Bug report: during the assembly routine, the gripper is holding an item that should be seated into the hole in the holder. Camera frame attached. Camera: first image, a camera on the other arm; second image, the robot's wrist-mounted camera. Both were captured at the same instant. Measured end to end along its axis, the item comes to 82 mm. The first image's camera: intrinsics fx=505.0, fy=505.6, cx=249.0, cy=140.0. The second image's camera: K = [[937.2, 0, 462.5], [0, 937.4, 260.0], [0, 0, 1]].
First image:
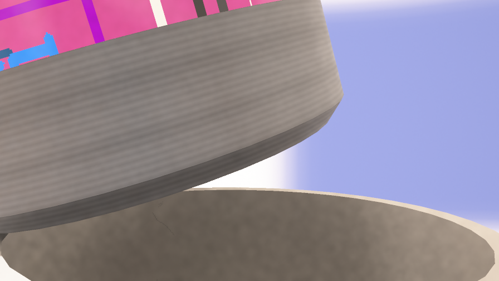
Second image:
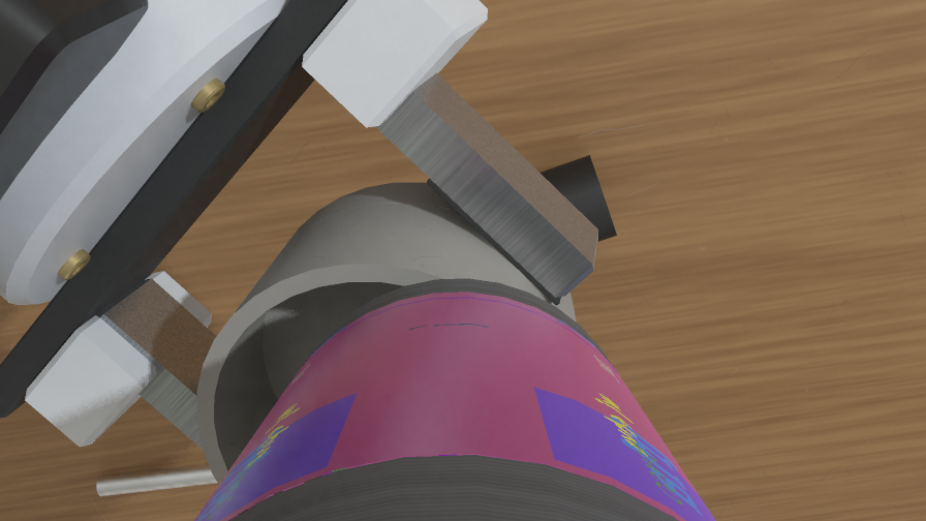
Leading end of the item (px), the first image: (160, 159)
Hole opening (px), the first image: (248, 225)
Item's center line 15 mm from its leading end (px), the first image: (120, 32)
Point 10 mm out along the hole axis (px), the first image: (250, 131)
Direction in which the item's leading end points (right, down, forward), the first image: [0.27, 0.95, 0.16]
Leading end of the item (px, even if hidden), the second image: (457, 448)
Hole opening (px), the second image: (381, 438)
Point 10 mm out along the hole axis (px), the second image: (365, 484)
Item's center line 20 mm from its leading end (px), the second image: (457, 510)
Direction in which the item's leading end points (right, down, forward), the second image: [0.00, -0.13, 0.99]
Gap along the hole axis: 6.3 mm
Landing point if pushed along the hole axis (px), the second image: (463, 420)
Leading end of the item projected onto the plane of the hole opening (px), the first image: (159, 212)

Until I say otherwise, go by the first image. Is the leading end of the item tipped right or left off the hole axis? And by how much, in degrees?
Right, 17°

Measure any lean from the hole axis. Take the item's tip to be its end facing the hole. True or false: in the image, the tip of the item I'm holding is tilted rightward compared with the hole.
True

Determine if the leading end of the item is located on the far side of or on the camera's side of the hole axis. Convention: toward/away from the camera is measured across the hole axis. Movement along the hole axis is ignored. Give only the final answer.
Far side

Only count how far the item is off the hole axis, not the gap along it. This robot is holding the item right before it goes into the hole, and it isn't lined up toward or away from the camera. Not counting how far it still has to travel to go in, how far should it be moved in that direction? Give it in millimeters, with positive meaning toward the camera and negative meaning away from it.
+6.8 mm

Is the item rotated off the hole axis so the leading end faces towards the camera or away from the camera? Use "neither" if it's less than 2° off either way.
Away

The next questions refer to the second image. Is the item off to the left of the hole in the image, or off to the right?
It's off to the right.
